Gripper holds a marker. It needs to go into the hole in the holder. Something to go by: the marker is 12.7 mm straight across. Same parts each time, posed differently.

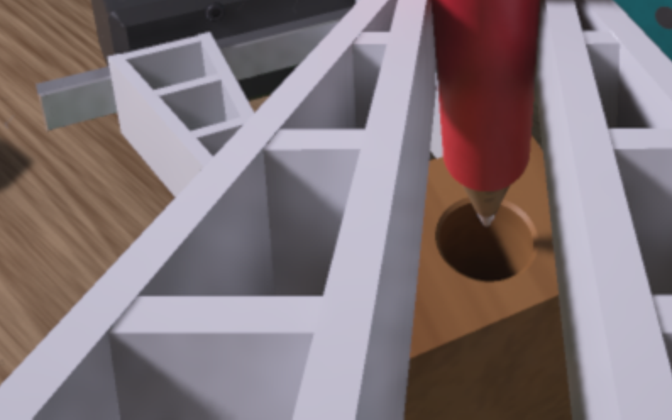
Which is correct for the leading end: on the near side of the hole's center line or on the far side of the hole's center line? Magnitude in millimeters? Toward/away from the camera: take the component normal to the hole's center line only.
1.8 mm to the near side
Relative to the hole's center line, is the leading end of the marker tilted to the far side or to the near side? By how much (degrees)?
15° to the far side
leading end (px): [486, 222]

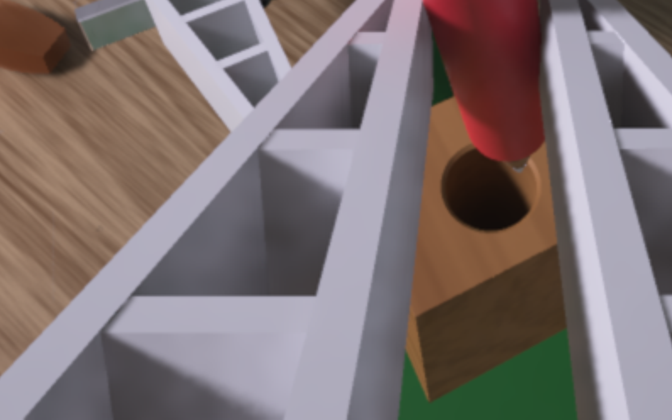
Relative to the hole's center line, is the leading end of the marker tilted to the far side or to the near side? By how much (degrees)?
10° to the far side
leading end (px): [519, 168]

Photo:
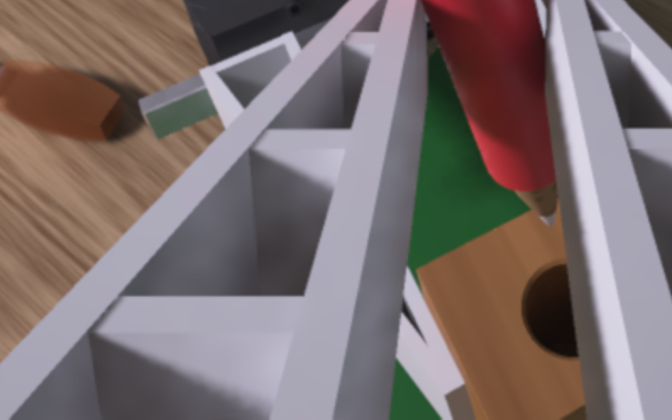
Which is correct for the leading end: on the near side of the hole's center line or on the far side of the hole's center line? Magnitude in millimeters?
6.2 mm to the far side
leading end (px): [550, 222]
